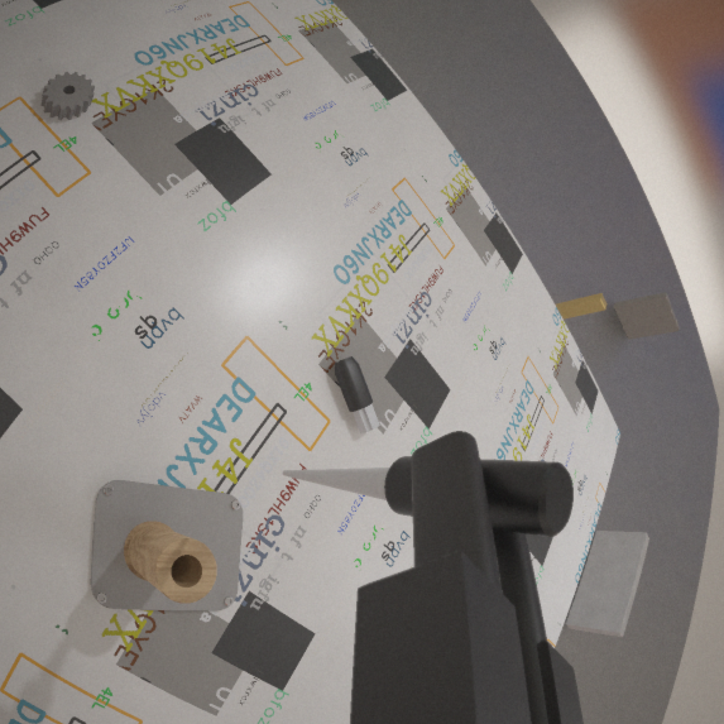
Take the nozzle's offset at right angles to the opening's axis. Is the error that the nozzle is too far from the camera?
Yes

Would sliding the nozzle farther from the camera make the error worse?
Yes

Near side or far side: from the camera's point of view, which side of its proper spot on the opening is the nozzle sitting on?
Far side

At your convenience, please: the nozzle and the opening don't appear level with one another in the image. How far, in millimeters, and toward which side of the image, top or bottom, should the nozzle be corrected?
Toward the bottom, 41 mm

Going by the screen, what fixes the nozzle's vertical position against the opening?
Bring it lower

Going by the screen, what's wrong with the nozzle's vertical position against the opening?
It's high

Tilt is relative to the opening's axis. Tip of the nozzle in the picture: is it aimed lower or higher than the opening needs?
higher

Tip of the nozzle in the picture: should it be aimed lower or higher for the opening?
lower

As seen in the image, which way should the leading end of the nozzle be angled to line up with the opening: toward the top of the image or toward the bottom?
bottom

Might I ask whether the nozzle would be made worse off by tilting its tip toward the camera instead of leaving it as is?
Yes
